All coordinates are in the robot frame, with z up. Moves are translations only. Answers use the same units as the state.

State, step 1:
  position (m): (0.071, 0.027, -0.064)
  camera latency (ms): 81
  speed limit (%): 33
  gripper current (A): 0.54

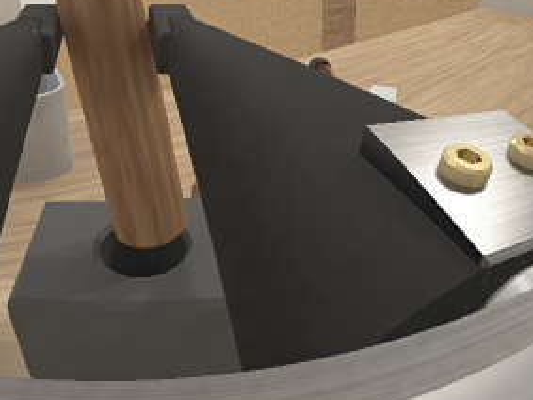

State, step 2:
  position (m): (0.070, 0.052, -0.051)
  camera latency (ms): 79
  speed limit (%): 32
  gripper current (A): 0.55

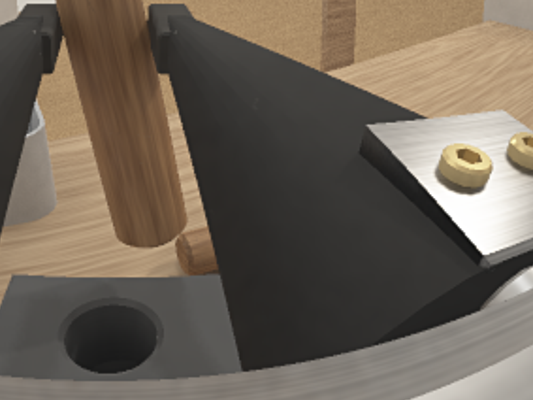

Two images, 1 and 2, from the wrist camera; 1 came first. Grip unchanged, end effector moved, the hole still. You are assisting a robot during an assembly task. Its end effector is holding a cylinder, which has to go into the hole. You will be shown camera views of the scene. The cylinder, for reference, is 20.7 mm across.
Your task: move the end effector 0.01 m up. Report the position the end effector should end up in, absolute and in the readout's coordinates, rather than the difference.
(0.070, 0.052, -0.041)
